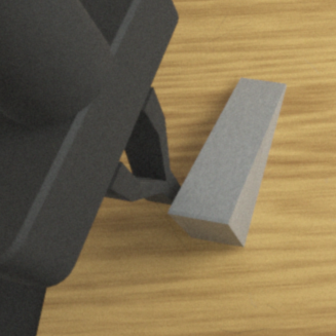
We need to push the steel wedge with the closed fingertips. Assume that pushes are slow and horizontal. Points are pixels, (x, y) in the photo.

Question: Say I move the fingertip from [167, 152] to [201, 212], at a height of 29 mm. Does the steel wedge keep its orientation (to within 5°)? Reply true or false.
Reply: false
